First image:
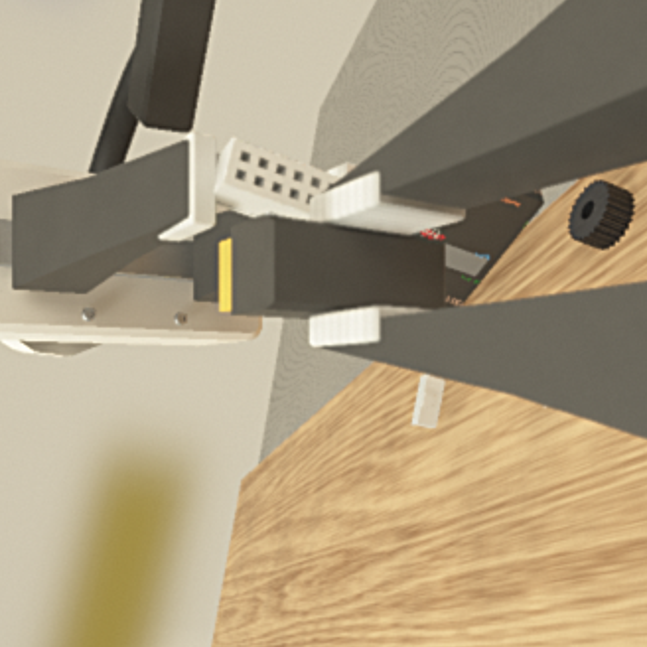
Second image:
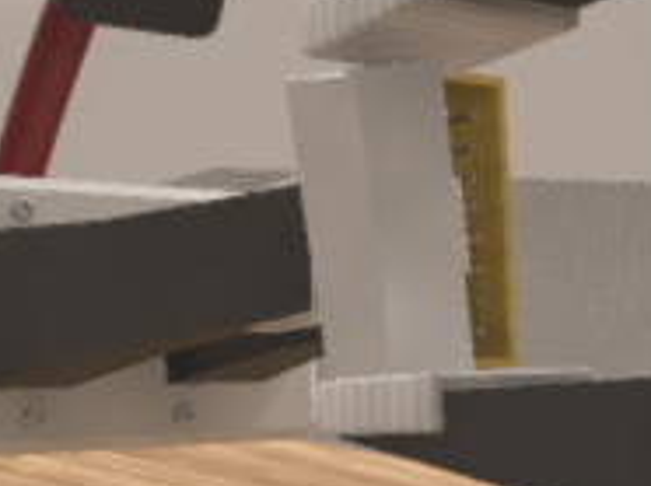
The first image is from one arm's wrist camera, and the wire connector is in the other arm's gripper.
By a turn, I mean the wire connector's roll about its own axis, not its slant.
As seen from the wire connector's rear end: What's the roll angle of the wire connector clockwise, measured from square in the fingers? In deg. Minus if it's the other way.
-13
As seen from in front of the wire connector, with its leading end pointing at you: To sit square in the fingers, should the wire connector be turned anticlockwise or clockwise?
anticlockwise
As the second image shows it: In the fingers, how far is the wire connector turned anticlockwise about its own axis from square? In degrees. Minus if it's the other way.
+13
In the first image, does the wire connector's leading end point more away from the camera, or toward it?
toward
